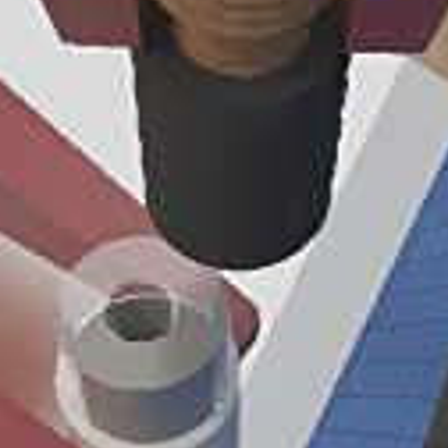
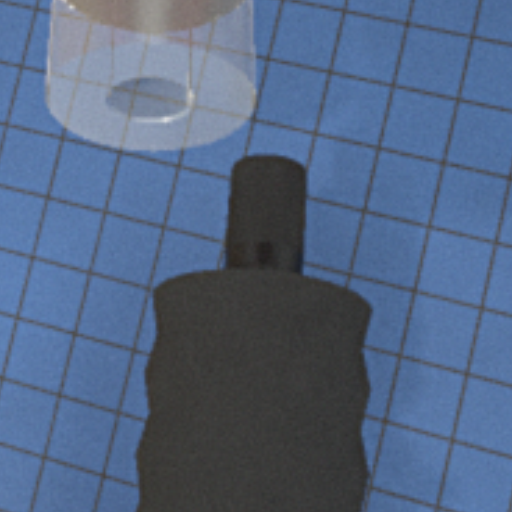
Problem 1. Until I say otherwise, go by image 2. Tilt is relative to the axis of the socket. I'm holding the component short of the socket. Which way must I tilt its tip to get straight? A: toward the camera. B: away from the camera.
B
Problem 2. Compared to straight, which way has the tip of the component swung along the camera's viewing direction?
Toward the camera
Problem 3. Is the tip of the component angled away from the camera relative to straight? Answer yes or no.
no
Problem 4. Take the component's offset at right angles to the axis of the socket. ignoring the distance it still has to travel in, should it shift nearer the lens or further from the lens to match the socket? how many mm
nearer the lens, 6.4 mm
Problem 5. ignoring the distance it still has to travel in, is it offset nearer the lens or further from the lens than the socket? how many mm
further from the lens, 6.4 mm
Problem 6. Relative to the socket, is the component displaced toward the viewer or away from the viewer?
Away from the viewer
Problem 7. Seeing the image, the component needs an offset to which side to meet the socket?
The left
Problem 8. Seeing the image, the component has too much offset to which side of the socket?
The right
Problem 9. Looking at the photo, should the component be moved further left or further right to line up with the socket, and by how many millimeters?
Further left, 12.0 mm
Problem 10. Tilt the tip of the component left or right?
Left
